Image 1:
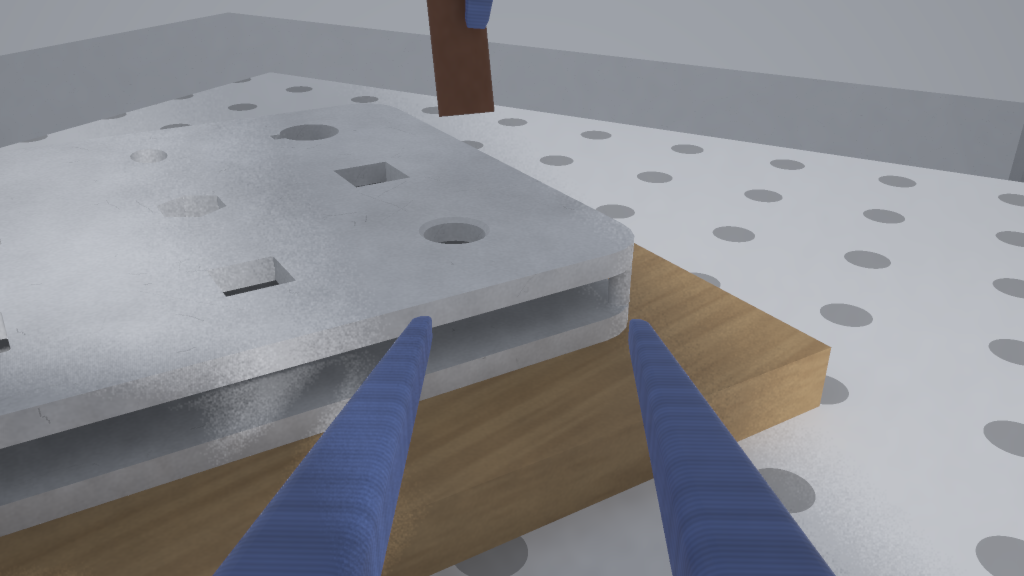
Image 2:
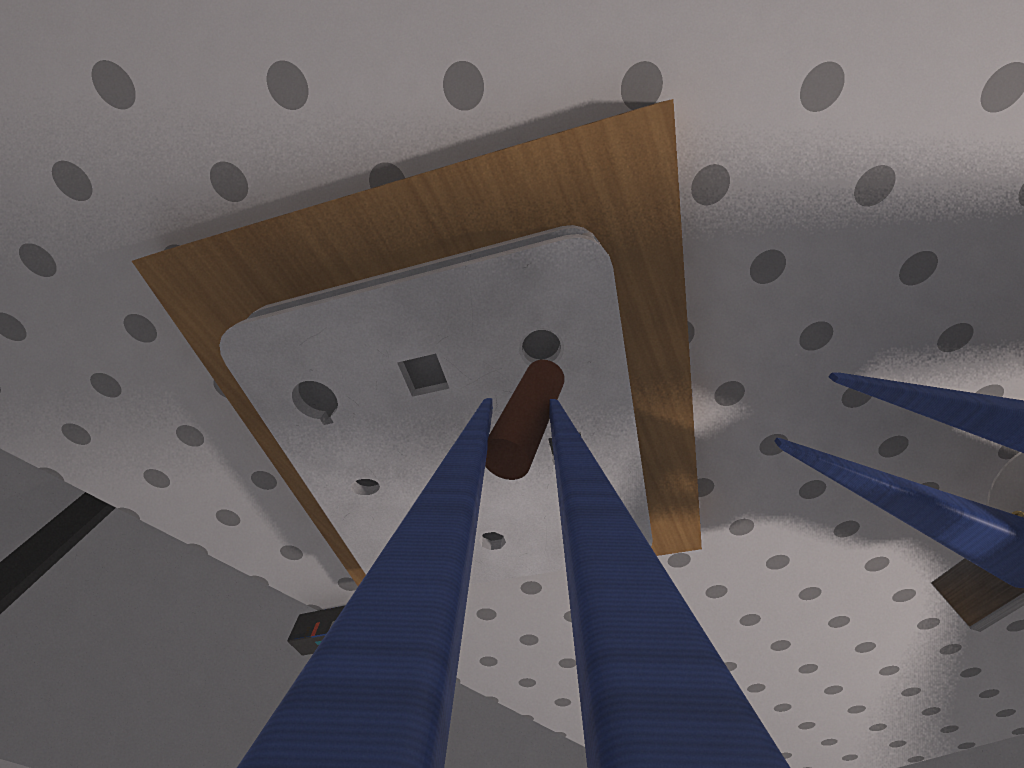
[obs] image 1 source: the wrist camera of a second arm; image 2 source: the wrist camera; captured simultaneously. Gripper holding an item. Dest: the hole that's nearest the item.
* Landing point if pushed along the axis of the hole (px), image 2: x=541, y=340
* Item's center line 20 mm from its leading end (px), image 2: x=527, y=413
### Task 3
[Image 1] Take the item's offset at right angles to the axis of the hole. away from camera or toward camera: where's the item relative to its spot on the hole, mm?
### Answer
away from camera, 1 mm
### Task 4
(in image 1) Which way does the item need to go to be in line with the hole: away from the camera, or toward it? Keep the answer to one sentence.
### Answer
It needs to go toward the camera.
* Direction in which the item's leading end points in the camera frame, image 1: [0.09, 0.98, 0.19]
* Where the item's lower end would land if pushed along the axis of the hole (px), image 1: x=467, y=228
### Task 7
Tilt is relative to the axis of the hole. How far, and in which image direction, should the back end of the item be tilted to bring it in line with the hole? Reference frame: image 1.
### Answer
5° to the right
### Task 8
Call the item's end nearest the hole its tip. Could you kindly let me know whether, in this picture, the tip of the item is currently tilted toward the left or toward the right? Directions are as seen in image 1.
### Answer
The tip is tilted toward the right.
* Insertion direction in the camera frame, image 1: [-0.01, 0.90, 0.44]
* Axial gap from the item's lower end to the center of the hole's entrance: 26 mm
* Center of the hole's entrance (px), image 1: x=454, y=230
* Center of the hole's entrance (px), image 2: x=541, y=349
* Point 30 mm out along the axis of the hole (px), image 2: x=545, y=392
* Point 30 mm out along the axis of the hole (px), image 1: x=452, y=98
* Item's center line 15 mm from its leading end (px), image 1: x=459, y=42
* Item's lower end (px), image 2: x=545, y=377
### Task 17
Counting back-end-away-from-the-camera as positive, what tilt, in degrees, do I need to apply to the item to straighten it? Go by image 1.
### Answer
-15 degrees
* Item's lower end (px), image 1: x=466, y=114
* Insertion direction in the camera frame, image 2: [0.02, -0.50, 0.86]
